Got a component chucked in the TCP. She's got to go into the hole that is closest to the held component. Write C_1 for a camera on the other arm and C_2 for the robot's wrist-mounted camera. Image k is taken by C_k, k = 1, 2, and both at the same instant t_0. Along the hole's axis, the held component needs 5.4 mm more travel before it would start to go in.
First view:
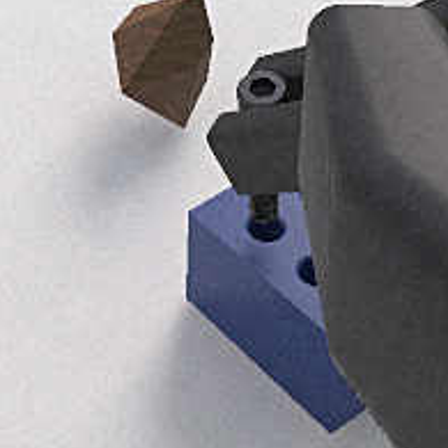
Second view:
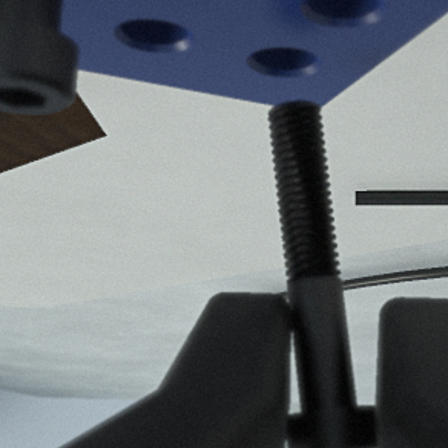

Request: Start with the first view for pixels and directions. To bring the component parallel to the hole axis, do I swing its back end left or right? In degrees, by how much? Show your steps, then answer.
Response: Tip at [264, 211]
30 mm back along its center line: [262, 114]
If it were straight, that would be at [272, 99]
The difference has a component of 8.2 px left
At about 5.41 px/mm, that's 8.2 / 5.41 = 1.5 mm
Its back end leans asin(1.5 / 30) = 3° that way, so its tip points right
Final answer: right, 3°
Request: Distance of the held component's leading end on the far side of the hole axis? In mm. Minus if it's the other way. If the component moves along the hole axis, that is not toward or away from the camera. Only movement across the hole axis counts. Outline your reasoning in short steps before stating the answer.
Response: The first view: tip at [264, 211], hole at [265, 227]
The second view: tip at [294, 109], hole at [284, 62]
Let g be the gap along the axis, d the offset away from the first view's camera, and s the offset to the right in the first view
s ≈ -0.5 mm
In the first view it looks 2.9 mm out along the axis: 0.69 g + 0.72 d = 2.9
In the second view it looks 1.3 mm across the axis (right is positive): -0.92 d - 0.39 s = 1.3
Solving: g = 5.5 mm, d = -1.2 mm
Final answer: -1.2
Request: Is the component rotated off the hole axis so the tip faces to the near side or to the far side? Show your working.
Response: If it were straight, the component would be seen about 44° from end-on
It's seen about 37° from end-on
Its back end leans 44 - 37 = 7° to the near side, so its tip points to the far side
Final answer: far side
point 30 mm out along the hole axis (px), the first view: [273, 116]
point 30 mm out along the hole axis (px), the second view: [273, 332]
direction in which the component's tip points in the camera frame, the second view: [-0.11, -0.97, 0.22]
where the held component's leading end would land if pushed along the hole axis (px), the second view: [295, 63]
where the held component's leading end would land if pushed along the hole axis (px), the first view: [263, 230]
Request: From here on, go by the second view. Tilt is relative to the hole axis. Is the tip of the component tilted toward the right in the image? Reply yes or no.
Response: no
